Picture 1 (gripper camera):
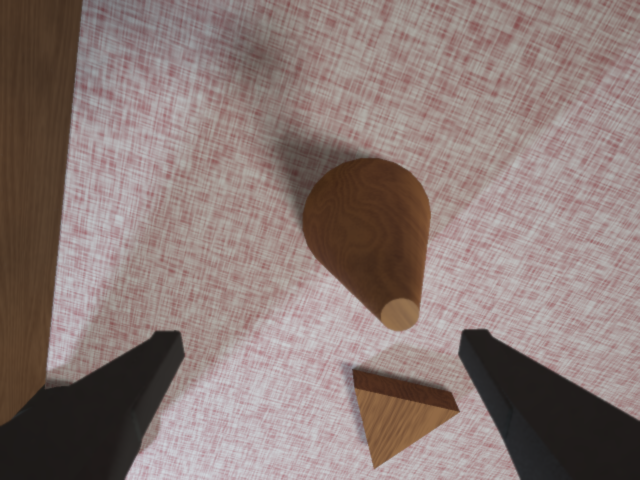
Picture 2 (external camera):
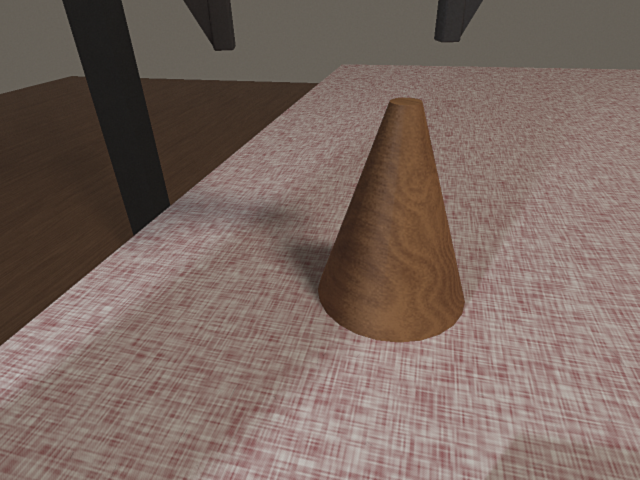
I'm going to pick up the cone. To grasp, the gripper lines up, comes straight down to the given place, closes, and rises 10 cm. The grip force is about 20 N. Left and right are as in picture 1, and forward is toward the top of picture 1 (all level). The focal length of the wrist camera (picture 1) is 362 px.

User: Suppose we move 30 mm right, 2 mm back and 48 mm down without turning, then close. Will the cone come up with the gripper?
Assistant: Yes
